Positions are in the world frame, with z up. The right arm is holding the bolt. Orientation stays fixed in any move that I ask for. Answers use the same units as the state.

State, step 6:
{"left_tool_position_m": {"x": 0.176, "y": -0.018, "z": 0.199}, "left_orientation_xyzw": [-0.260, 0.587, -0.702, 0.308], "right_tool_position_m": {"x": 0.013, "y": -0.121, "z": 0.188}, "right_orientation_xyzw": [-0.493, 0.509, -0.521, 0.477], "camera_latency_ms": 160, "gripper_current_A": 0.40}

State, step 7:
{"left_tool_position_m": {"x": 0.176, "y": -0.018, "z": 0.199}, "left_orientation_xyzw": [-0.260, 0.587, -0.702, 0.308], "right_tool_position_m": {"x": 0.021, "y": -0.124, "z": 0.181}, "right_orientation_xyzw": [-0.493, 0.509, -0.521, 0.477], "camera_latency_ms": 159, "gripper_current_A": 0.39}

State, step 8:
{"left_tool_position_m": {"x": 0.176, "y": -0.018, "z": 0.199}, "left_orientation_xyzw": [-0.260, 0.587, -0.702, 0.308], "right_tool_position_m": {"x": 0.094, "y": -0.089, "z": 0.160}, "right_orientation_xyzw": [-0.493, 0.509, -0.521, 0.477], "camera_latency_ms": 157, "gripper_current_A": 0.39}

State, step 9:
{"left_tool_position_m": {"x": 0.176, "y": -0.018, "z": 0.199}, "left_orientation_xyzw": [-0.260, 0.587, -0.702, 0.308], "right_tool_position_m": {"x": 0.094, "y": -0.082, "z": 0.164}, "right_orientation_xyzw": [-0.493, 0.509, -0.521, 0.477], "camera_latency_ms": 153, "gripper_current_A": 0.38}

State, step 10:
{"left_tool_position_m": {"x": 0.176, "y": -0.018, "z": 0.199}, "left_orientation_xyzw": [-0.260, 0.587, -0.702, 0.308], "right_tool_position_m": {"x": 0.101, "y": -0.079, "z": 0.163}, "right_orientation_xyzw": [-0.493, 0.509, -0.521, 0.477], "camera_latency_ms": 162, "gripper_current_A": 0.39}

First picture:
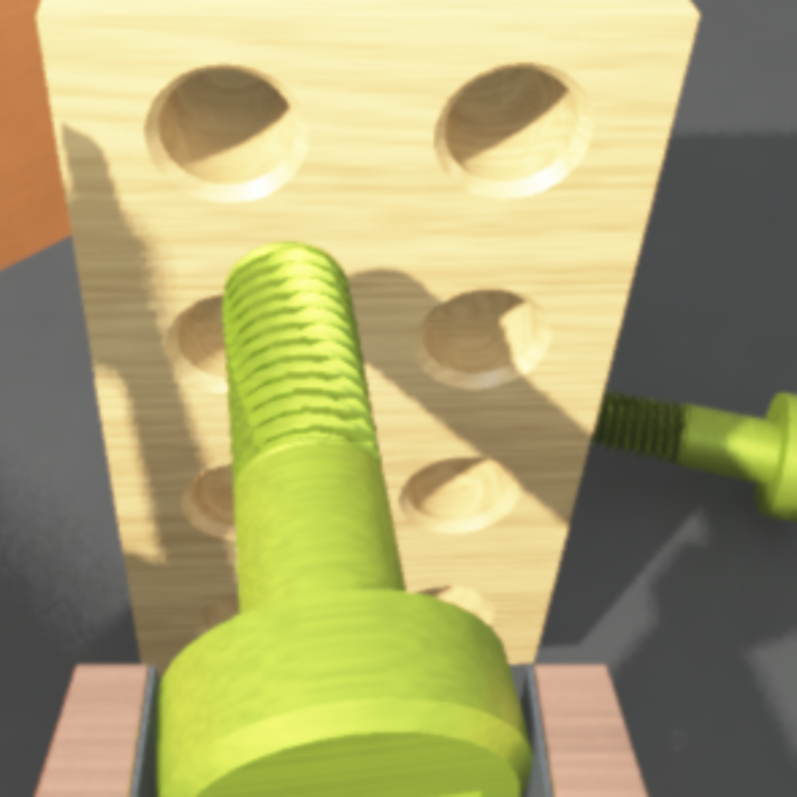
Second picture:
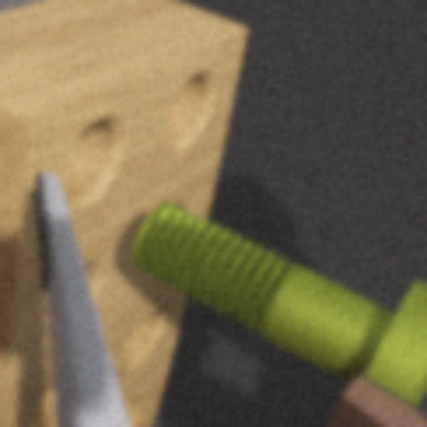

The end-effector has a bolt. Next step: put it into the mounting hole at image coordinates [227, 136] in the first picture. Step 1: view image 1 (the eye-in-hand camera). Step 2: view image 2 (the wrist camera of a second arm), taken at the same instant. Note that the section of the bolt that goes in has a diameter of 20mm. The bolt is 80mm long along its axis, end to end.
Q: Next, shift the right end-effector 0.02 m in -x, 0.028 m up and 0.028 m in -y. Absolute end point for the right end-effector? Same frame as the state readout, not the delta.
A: {"x": 0.081, "y": -0.107, "z": 0.191}
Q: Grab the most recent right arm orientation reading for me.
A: [-0.493, 0.509, -0.521, 0.477]
